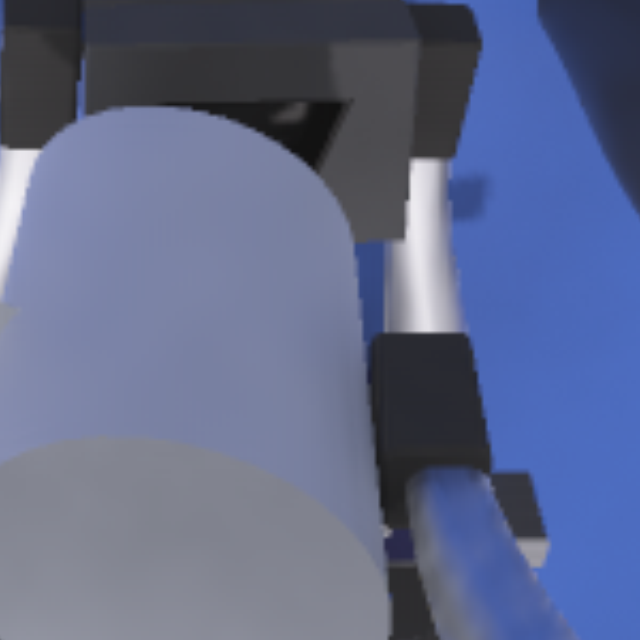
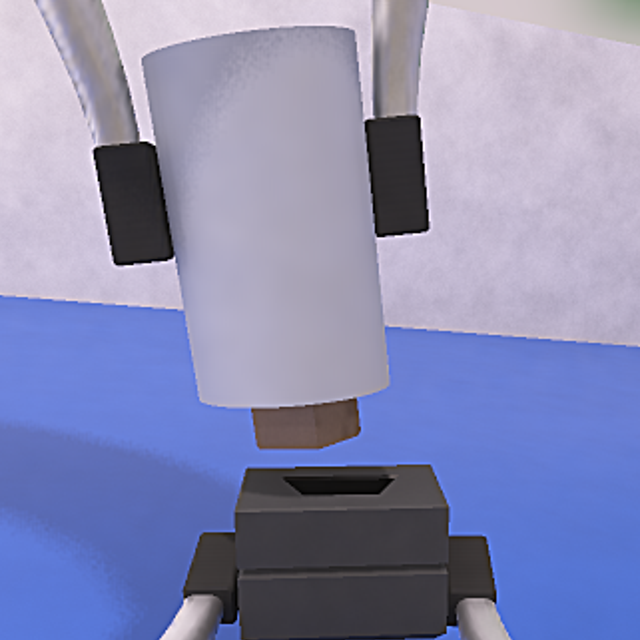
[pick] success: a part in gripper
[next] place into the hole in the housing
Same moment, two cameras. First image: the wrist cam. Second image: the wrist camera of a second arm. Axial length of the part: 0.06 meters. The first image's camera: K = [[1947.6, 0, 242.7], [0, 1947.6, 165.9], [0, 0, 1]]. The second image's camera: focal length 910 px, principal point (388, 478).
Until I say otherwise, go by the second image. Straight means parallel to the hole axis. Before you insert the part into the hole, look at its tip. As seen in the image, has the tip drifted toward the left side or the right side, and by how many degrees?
The right side, 5.9 degrees
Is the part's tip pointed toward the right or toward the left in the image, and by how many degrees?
Toward the right, 5.9°
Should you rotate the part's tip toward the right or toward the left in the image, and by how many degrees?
Toward the left, 5.9°
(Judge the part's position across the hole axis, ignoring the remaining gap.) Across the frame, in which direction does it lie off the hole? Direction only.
left
